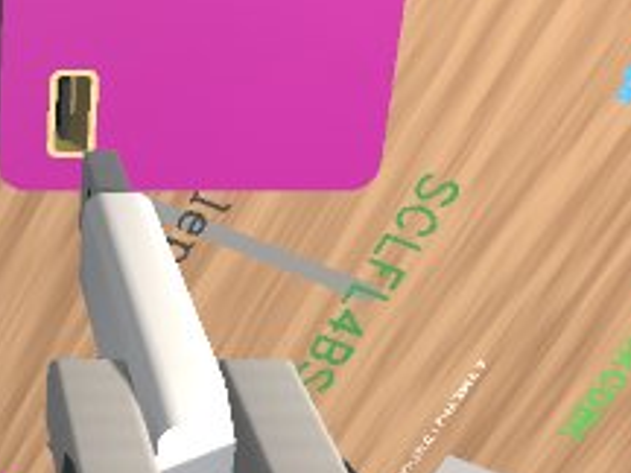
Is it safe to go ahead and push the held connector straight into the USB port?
Yes. It's lined up and straight, so push it straight in.

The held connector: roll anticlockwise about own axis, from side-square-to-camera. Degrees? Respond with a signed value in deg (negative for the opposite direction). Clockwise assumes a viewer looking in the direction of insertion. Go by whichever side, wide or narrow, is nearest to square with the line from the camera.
-19.1

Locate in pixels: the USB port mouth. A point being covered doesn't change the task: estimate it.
(72, 114)

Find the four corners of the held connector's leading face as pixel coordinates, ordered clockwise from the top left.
(82, 149), (116, 149), (111, 227), (78, 227)

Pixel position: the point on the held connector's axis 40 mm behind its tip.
(169, 407)

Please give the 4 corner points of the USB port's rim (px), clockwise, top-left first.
(57, 76), (91, 76), (87, 151), (53, 151)

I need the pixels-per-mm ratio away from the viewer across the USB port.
5.9

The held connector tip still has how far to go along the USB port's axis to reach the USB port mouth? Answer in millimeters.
21 mm

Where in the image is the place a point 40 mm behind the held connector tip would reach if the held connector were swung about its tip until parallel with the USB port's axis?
(170, 405)

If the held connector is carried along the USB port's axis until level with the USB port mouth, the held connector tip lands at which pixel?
(71, 114)
